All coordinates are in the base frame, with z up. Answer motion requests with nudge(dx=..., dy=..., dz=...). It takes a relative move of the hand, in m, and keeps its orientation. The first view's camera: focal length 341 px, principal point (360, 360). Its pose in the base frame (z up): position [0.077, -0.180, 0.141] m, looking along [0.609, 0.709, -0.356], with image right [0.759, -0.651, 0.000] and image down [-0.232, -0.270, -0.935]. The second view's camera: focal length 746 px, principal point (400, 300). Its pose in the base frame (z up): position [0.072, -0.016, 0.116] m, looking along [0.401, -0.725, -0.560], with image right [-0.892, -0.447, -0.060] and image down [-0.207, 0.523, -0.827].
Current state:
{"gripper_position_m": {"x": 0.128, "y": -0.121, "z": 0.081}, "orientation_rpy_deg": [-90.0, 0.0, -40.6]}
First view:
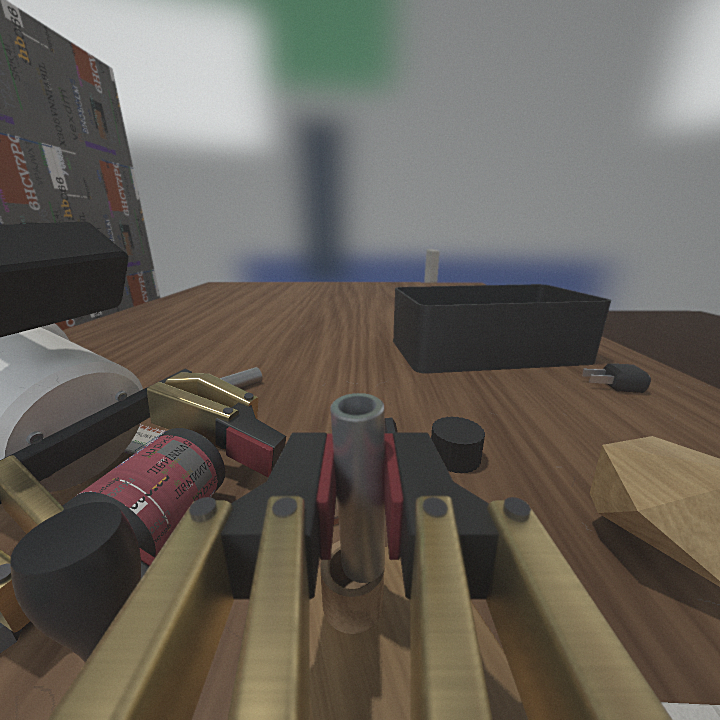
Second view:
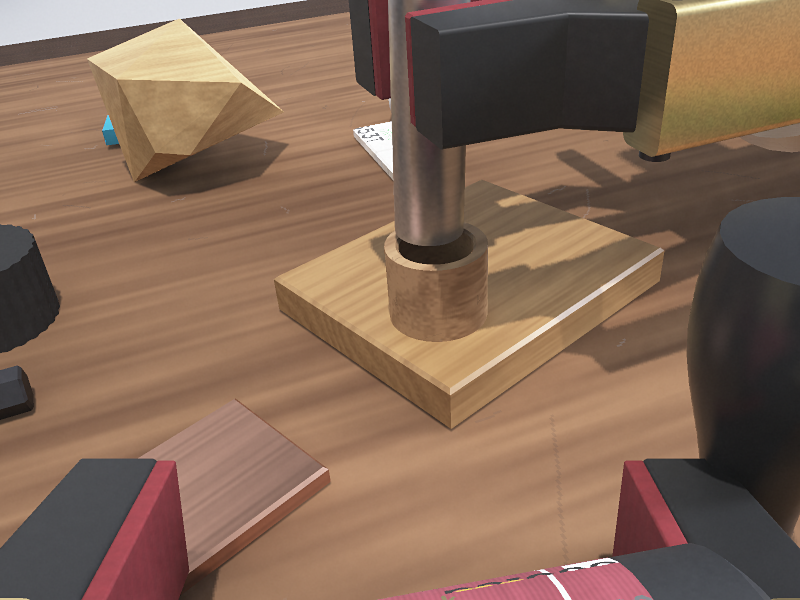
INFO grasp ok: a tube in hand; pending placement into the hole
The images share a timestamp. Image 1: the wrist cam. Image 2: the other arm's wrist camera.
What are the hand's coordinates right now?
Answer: {"x": 0.128, "y": -0.121, "z": 0.081}
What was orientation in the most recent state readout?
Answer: [-90.0, 0.0, -40.6]
